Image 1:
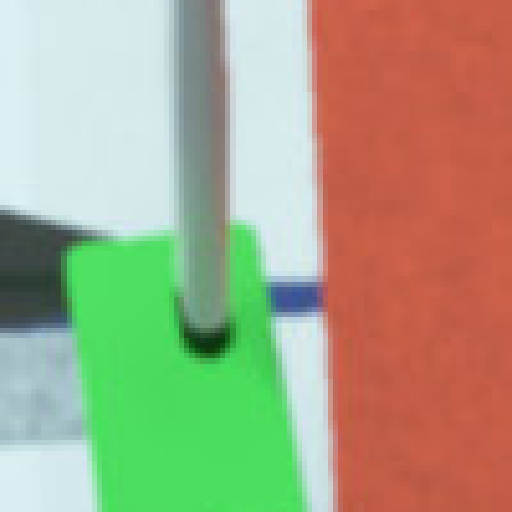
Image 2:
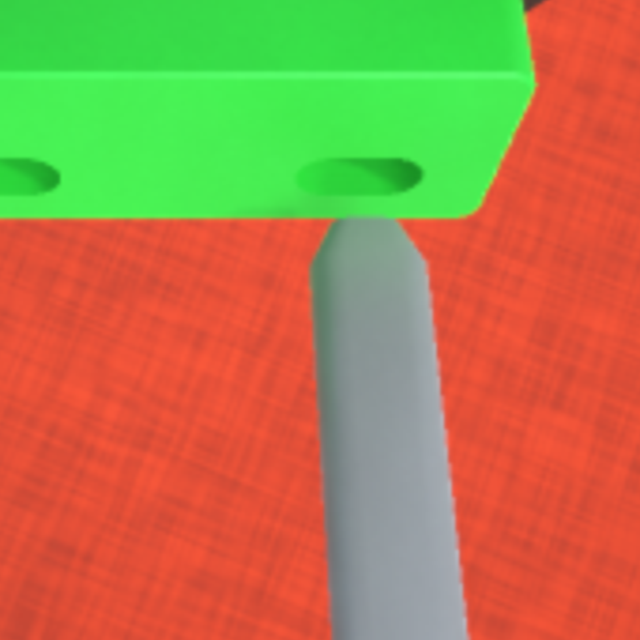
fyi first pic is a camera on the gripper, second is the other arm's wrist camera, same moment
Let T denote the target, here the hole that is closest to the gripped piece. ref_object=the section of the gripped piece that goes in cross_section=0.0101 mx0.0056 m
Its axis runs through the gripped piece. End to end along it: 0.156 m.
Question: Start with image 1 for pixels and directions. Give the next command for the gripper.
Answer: It's lined up and straight, so push it straight in.

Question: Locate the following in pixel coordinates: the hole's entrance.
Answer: (205, 316)

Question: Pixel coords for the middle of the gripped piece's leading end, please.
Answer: (204, 302)

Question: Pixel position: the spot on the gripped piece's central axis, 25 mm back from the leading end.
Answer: (202, 222)

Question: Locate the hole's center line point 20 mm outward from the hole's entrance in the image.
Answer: (203, 256)

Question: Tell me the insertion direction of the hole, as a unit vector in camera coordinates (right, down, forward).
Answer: [0.01, 0.47, 0.88]

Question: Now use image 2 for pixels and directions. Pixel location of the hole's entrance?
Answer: (359, 177)

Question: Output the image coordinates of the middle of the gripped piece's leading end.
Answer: (363, 226)

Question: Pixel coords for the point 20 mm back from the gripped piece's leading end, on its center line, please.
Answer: (383, 451)

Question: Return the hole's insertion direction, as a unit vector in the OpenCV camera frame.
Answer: [0.00, -0.88, 0.48]

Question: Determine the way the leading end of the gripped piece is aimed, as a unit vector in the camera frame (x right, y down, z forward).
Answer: [0.00, -0.88, 0.48]

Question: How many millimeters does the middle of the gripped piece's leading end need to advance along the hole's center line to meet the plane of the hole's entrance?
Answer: 4.8 mm

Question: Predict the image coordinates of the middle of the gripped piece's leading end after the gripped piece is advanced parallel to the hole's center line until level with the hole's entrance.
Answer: (359, 177)

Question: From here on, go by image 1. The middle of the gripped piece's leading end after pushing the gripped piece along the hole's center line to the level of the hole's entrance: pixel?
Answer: (204, 316)
